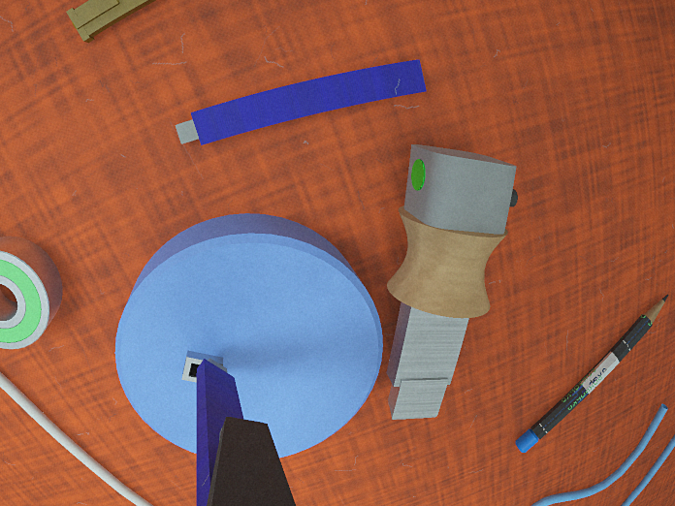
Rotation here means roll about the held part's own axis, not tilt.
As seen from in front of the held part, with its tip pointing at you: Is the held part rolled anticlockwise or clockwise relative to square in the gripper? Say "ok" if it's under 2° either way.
anticlockwise
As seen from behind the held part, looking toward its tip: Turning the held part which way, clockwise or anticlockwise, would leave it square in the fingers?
anticlockwise
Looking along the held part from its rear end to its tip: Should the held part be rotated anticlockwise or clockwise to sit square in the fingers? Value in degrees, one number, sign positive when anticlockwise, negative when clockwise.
21.3
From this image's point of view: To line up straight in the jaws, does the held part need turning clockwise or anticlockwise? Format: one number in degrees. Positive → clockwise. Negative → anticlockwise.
-21.3
